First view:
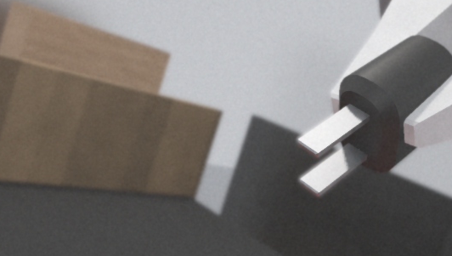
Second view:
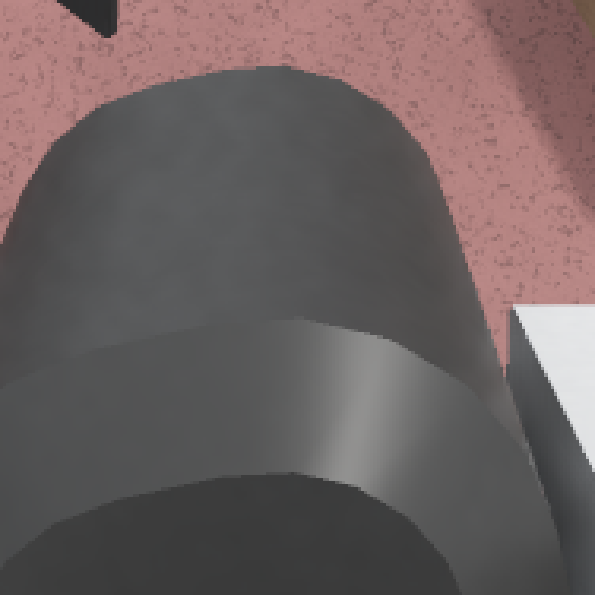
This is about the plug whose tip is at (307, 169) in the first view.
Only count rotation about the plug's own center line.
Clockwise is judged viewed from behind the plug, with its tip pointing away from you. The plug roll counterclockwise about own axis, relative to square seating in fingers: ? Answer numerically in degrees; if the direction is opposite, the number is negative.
13
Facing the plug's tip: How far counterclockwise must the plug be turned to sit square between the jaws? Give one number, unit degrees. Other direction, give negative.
13
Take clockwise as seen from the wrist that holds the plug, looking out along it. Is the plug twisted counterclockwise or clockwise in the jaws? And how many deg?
Counterclockwise, 13°
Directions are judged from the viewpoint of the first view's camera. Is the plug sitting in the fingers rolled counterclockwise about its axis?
No
